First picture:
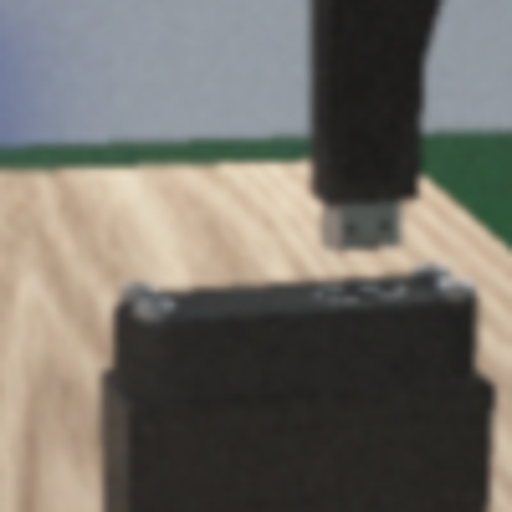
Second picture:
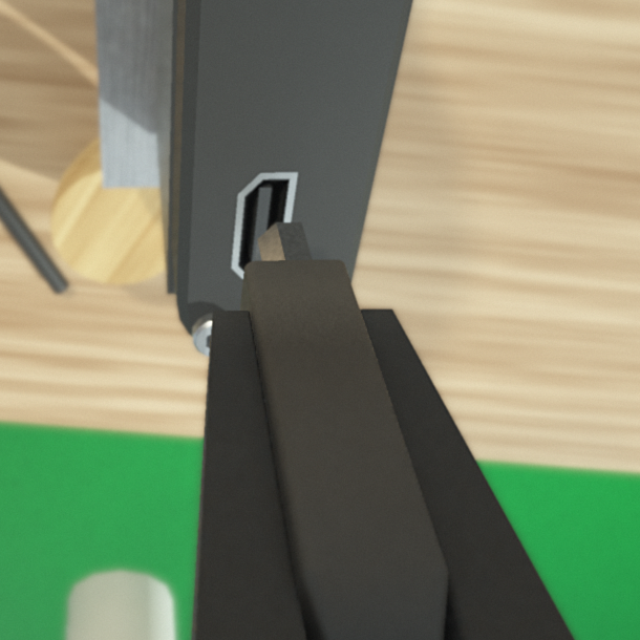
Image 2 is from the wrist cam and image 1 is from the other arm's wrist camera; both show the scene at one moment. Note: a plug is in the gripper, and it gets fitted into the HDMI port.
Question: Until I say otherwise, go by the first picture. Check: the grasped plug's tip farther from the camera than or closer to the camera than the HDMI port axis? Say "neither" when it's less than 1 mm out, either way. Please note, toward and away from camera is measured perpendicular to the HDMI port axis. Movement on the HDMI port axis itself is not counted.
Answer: neither
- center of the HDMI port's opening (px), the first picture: (361, 293)
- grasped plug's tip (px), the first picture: (362, 247)
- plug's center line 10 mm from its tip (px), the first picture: (364, 192)
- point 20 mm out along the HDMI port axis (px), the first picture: (364, 183)
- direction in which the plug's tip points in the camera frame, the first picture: [0.04, 0.95, 0.30]
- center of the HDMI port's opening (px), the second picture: (261, 231)
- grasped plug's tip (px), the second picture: (273, 273)
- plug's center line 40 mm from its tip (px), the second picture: (342, 586)
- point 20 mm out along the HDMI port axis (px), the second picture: (286, 342)
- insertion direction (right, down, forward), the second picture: [0.01, -0.68, 0.73]
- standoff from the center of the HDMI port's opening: 8.3 mm
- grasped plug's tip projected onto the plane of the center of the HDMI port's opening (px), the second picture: (263, 231)
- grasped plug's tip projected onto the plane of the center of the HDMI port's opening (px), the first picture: (361, 292)
